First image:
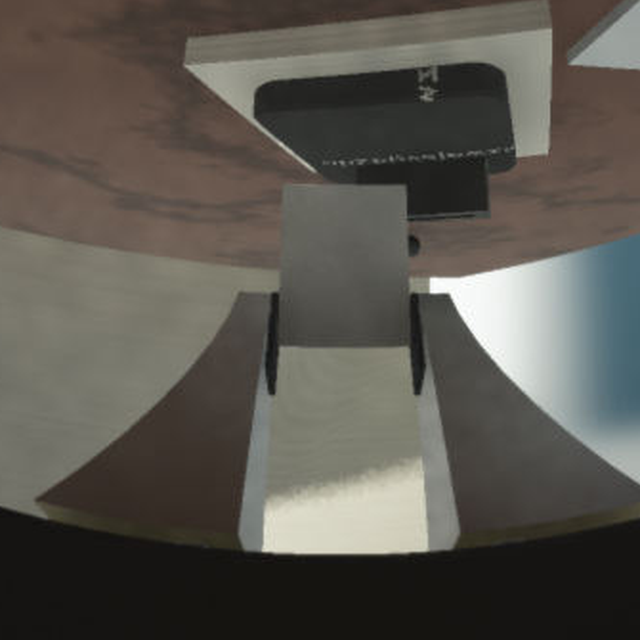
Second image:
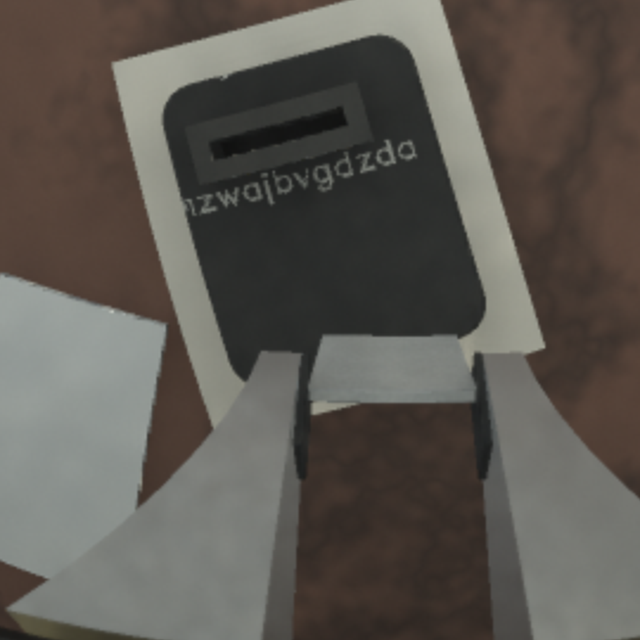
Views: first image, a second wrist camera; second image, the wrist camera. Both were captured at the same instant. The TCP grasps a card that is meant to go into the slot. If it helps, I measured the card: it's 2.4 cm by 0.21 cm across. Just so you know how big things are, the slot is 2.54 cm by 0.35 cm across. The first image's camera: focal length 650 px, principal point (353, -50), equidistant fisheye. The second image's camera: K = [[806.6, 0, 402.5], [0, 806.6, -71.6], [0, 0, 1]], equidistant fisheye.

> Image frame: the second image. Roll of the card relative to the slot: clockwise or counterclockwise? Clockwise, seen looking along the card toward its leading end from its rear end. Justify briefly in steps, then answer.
Across its leading end, its midline runs from (323, 340) to (456, 340)
Matched to the slot, that would run from (325, 357) to (454, 323)
So it's rolled about 17° clockwise
Answer: clockwise
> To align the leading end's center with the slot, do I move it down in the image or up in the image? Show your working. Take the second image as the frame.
Leading end at (389, 341), slot at (277, 134)
Gap along the axis ≈ 0.4 mm
Pushed straight in, it lands at (389, 340)
Its miss has a component of 206.2 px down in the image
Scale that way ≈ 5.41 px/mm
Offset = 206.2 / 5.41 = 38.1 mm
Answer: up
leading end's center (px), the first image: (344, 185)
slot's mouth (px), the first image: (424, 218)
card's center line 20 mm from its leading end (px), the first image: (344, 285)
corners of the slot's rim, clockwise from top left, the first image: (373, 220), (473, 214), (475, 216), (376, 222)
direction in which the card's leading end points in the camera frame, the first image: [0.00, -0.81, 0.59]
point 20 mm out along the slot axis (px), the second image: (264, 130)
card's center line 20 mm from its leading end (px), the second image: (391, 373)
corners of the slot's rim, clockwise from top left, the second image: (208, 141), (342, 106), (347, 125), (213, 160)
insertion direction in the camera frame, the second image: [-0.05, 0.28, 0.96]
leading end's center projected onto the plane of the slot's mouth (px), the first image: (344, 183)
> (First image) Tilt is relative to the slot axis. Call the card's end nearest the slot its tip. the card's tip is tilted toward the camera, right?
no
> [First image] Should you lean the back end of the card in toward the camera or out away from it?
away
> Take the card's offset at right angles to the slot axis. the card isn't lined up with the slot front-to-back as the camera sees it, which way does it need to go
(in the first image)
back, away from the camera
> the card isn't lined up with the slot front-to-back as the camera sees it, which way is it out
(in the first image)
forward, toward the camera
